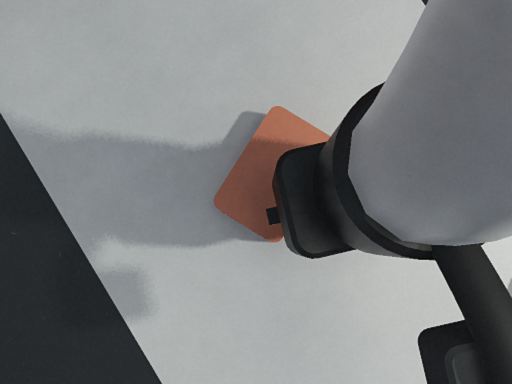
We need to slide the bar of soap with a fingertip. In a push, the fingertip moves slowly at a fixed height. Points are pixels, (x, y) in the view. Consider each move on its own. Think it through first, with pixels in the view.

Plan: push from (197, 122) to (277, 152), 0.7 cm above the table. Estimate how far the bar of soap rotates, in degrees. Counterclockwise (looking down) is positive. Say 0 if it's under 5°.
Center of mass: (275, 175)
Looking along the push, its line passes 1.7 cm left of the center of mass.
Pushing on the left turns it clockwise.
Answer: -37

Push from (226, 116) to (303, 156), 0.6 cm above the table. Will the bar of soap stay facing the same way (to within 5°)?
Center of mass: (275, 175)
Looking along the push, its line passes 2.2 cm left of the center of mass.
Pushing on the left turns it clockwise.
Answer: No

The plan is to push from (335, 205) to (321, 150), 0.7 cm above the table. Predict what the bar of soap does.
Center of mass: (275, 175)
Looking along the push, its line passes 3.6 cm right of the center of mass.
Pushing on the right turns it counterclockwise.
Answer: It slides, and turns counterclockwise by about 30° (seen from above).

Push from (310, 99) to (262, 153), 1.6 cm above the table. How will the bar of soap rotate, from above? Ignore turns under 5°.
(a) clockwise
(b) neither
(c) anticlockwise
Center of mass: (275, 175)
Looking along the push, its line passes 1.6 cm right of the center of mass.
Pushing on the right turns it counterclockwise.
Answer: c

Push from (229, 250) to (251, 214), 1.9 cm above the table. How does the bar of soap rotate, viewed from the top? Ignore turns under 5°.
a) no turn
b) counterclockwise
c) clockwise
Center of mass: (275, 175)
Looking along the push, its line passes 0.1 cm right of the center of mass.
That leaves almost no lever to turn it.
Answer: a
